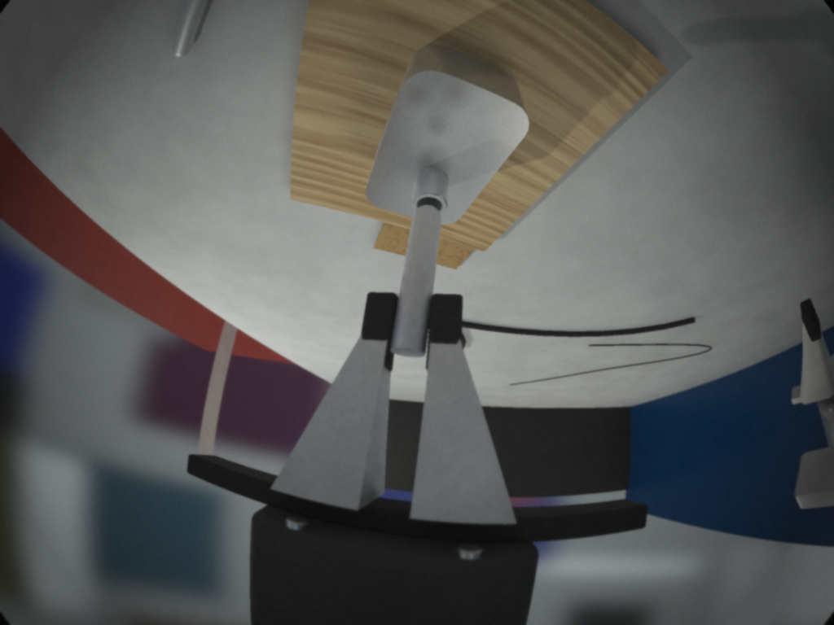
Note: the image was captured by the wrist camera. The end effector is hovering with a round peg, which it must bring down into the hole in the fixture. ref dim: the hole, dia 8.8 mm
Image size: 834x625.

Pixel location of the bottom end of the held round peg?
(428, 208)
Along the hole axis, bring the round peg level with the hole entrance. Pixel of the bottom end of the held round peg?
(430, 189)
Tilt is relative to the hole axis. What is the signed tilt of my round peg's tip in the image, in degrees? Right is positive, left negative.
2°
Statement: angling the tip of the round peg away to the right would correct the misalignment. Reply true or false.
false
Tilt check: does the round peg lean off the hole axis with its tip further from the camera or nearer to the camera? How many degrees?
0°
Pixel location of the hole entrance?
(429, 205)
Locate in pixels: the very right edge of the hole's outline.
(442, 207)
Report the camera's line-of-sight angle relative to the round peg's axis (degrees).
49°
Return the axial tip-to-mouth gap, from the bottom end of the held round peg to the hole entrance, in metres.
0.0083 m
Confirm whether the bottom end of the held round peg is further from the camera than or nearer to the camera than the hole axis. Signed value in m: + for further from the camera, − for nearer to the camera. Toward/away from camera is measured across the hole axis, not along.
-0.0080
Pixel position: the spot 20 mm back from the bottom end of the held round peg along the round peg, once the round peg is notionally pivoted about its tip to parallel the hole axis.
(422, 264)
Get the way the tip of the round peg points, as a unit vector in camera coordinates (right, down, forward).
[0.13, -0.92, 0.37]
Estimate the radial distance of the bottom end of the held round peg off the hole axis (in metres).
0.0080 m
